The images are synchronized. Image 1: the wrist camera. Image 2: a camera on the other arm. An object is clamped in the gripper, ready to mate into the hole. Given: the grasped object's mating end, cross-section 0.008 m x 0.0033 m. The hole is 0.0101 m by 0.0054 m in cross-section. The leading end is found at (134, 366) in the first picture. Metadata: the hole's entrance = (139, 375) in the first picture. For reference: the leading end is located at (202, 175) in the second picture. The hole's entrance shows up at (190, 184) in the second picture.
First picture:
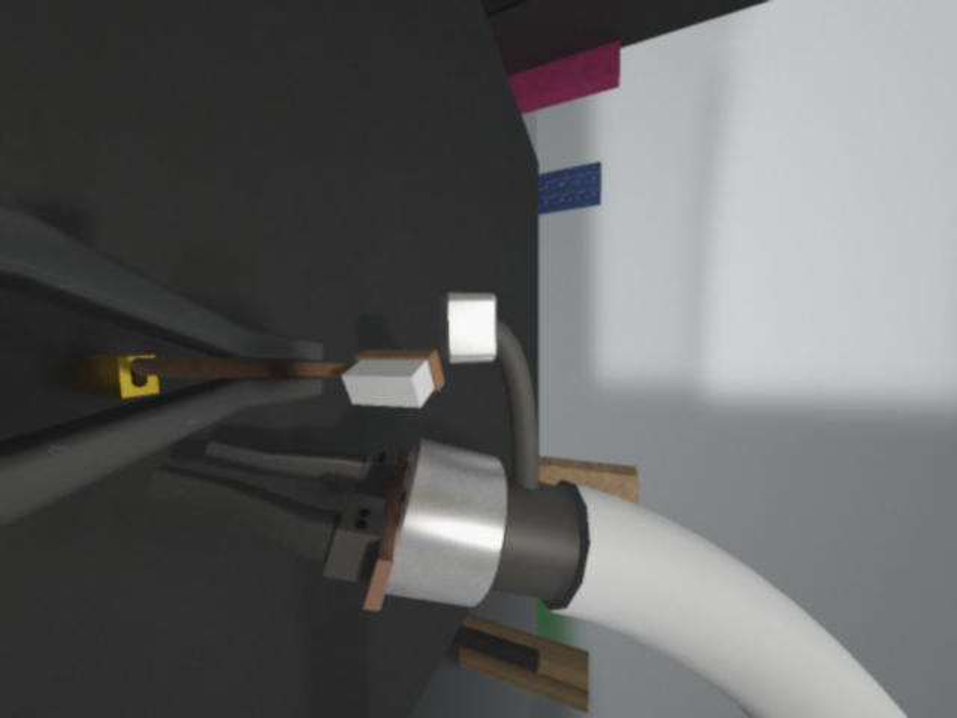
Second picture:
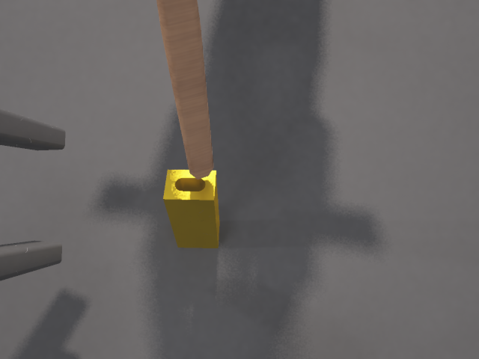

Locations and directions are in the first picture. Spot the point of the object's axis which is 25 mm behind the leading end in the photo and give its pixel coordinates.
(174, 367)
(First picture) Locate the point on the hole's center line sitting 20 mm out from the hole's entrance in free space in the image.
(166, 376)
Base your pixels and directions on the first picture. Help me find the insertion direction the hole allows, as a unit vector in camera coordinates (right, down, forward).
[-0.93, 0.00, 0.37]
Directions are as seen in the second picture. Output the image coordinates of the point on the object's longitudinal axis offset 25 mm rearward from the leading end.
(195, 126)
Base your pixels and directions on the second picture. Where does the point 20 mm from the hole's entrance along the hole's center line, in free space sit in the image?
(183, 146)
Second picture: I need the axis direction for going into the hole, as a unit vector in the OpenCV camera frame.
[-0.02, 0.55, 0.84]
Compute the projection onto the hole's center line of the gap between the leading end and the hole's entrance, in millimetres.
2 mm
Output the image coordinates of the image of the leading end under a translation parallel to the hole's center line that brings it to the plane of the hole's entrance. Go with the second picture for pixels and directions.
(203, 179)
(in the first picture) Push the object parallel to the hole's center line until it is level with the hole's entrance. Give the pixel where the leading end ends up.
(131, 366)
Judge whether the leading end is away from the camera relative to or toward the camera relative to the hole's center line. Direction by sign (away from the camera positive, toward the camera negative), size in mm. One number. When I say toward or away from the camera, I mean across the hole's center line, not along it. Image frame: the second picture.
1
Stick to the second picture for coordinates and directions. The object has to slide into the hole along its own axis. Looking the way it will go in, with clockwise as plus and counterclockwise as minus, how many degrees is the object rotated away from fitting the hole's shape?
-23°
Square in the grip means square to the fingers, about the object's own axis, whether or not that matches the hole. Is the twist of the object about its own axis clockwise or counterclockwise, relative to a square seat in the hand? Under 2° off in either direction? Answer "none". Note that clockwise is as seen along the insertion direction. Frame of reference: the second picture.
Counterclockwise
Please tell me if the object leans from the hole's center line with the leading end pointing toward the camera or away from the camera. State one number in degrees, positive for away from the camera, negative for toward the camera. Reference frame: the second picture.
3
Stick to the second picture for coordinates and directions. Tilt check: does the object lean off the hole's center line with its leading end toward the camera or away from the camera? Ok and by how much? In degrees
Away, 3°
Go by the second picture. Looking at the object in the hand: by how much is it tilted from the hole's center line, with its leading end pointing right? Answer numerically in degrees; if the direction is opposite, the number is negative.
1
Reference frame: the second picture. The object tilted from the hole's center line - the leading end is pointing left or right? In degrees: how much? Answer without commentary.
Right, 1°
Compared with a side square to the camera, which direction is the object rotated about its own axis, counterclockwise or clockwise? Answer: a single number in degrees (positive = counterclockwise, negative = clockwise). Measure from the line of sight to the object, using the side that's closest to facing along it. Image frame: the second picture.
12
